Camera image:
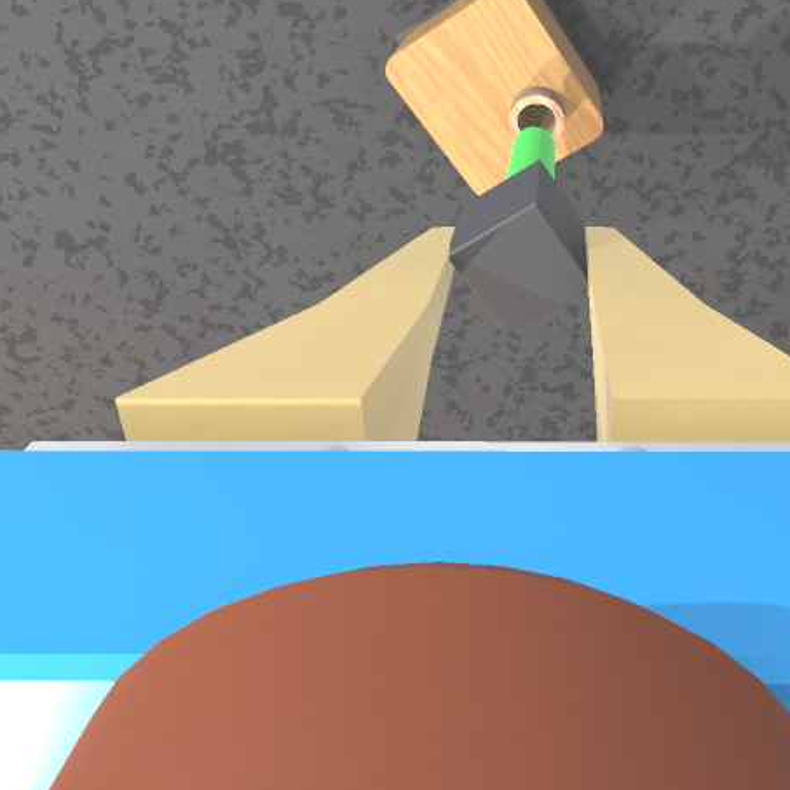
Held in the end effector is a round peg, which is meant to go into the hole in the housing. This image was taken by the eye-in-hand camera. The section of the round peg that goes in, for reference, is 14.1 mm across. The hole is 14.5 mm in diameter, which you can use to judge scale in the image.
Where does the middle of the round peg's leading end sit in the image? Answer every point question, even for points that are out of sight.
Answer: (534, 145)

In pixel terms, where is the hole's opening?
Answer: (536, 121)

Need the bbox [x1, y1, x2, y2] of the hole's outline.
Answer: [517, 103, 556, 139]

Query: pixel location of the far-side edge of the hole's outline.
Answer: (534, 139)

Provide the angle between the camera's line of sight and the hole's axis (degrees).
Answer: 21

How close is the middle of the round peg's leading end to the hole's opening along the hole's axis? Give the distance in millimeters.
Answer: 25 mm

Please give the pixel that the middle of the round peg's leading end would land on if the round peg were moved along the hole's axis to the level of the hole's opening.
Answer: (537, 118)

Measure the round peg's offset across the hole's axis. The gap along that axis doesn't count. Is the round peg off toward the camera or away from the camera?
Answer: toward the camera

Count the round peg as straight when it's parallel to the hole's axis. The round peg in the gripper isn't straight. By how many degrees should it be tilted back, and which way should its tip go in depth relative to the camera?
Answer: 6°, tip toward the camera

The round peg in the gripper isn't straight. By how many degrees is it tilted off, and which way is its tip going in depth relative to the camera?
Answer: 6°, tip away from the camera
